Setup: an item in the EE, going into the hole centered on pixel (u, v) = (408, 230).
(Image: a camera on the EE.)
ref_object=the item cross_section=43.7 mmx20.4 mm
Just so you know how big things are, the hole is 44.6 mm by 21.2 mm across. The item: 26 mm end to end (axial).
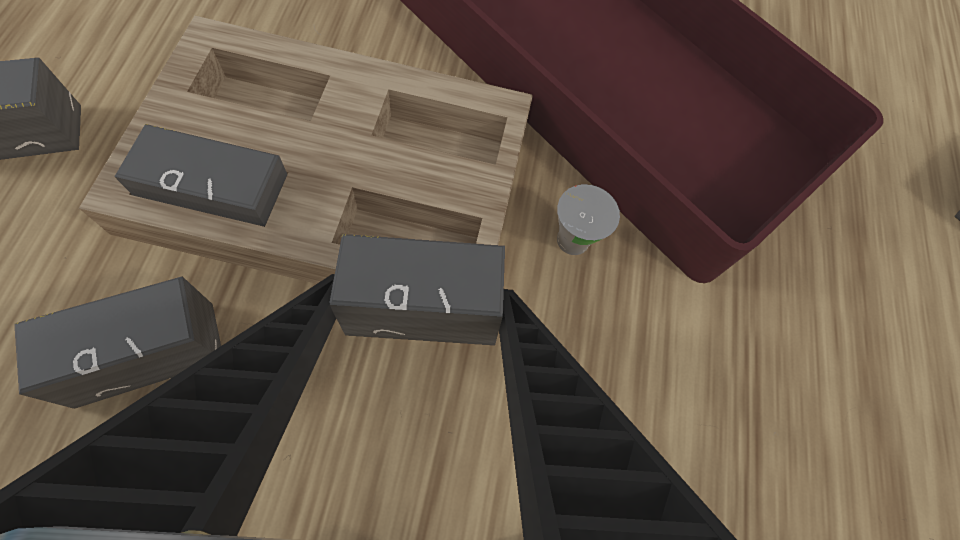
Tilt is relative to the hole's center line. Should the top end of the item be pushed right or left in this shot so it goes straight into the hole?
Right.
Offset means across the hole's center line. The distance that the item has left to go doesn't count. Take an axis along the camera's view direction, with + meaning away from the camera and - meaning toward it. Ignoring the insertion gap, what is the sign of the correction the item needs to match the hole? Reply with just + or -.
+
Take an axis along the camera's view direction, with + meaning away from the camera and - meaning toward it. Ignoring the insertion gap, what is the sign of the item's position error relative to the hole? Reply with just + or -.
-
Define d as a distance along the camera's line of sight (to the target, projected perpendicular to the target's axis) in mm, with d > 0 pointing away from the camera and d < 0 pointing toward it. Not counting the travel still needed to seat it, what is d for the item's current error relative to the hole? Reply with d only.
-28.2
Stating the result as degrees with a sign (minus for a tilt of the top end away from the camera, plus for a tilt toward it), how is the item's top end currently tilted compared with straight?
-3°
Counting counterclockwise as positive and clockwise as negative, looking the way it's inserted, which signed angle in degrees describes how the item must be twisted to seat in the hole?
-9°
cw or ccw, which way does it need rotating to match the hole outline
cw
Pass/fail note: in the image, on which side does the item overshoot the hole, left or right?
Right
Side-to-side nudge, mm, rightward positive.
-3.4 mm
